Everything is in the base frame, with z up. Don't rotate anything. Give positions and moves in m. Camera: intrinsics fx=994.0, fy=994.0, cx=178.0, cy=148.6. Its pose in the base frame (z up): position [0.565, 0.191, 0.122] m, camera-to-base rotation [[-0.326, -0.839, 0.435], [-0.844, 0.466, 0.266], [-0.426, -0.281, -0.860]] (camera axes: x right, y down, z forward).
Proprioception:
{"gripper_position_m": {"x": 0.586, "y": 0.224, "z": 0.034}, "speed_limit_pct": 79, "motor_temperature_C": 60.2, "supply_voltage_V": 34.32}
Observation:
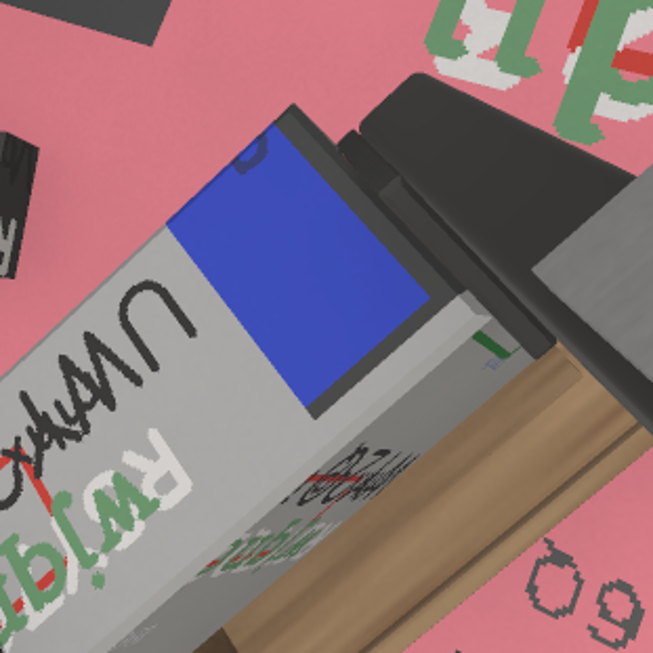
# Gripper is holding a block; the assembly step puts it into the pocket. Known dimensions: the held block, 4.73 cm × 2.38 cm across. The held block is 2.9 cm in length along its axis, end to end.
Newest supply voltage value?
34.32 V
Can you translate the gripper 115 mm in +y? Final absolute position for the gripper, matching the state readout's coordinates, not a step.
{"x": 0.586, "y": 0.339, "z": 0.034}
